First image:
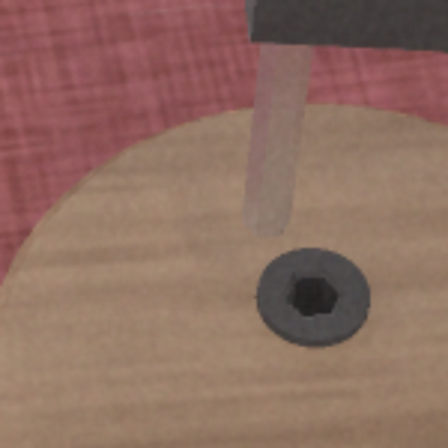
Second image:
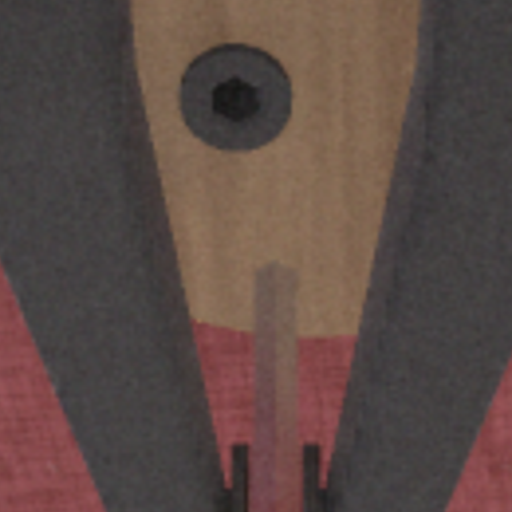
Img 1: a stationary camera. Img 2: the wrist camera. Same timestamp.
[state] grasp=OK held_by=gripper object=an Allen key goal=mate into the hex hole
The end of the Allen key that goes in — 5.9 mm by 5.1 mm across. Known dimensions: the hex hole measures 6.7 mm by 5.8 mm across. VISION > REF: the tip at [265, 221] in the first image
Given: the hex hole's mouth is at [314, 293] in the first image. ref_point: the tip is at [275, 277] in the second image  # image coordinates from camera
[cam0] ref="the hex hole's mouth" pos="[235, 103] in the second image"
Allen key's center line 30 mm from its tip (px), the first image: [285, 59]
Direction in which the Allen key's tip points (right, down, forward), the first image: [-0.06, 0.60, 0.80]
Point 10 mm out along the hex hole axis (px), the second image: [234, 156]
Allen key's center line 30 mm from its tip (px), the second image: [275, 461]
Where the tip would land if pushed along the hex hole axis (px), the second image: [275, 159]
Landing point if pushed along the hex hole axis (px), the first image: [252, 328]
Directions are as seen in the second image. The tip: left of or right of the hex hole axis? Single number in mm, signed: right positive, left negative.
5
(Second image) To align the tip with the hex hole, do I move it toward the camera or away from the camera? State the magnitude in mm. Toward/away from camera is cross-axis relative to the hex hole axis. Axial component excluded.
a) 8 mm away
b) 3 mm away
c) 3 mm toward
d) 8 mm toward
d
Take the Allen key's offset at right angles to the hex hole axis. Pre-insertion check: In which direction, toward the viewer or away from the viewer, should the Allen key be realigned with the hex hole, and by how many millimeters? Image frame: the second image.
Toward the viewer, 8 mm
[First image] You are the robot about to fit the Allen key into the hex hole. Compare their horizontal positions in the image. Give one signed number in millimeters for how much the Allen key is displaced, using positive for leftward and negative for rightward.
+7 mm
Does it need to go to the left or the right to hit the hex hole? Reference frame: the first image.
right
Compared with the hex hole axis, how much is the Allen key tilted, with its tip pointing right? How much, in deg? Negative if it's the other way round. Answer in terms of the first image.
0
